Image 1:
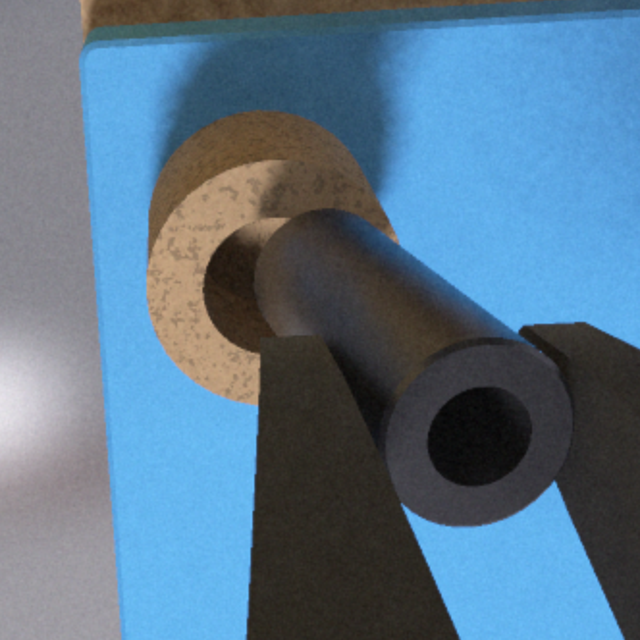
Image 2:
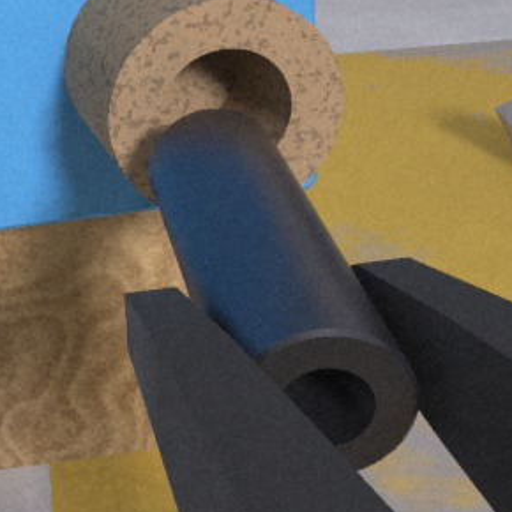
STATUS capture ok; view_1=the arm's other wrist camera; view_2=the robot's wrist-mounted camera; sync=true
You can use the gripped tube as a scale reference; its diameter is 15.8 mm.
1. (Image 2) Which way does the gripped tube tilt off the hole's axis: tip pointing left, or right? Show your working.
Tip at [212, 166]
50 mm back along its center line: [323, 403]
If it were straight, that would be at [400, 363]
The difference has a component of 67.6 px left
At about 11.41 px/mm, that's 67.6 / 11.41 = 5.9 mm
Its back end leans asin(5.9 / 50) = 7° that way, so its tip points right
Final answer: right

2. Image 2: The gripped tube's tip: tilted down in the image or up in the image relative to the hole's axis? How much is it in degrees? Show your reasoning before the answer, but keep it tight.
Tip at [212, 166]
50 mm back along its center line: [323, 403]
If it were straight, that would be at [400, 363]
The difference has a component of 43.7 px down in the image
At about 10.25 px/mm, that's 43.7 / 10.25 = 4.3 mm
Its back end leans asin(4.3 / 50) = 5° that way, so its tip points up in the image
Final answer: 5 degrees up

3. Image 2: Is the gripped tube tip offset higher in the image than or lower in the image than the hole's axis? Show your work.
Tip at [212, 166], hole at [225, 111]
Gap along the axis ≈ 8.7 mm
Pushed straight in, it lands at [190, 143]
Its miss has a component of 32.2 px down in the image
Scale that way ≈ 7.22 px/mm
Offset = 32.2 / 7.22 = 4.5 mm
Final answer: lower

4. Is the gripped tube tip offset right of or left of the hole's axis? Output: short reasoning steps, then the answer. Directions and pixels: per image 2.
Tip at [212, 166], hole at [225, 111]
Gap along the axis ≈ 8.7 mm
Pushed straight in, it lands at [190, 143]
Its miss has a component of 31.7 px left
Scale that way ≈ 7.56 px/mm
Offset = 31.7 / 7.56 = 4.2 mm
Final answer: left

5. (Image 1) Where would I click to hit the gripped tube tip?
[323, 278]

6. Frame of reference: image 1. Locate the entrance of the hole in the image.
[274, 288]

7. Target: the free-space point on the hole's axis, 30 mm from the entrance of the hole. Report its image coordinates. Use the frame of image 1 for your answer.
[298, 385]

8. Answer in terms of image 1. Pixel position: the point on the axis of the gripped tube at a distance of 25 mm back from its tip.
[385, 341]

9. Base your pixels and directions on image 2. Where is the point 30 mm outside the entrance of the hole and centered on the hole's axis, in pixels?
[319, 194]

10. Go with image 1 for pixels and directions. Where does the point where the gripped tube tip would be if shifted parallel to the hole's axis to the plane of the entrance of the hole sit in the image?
[315, 255]

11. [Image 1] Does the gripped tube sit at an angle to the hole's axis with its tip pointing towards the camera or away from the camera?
away
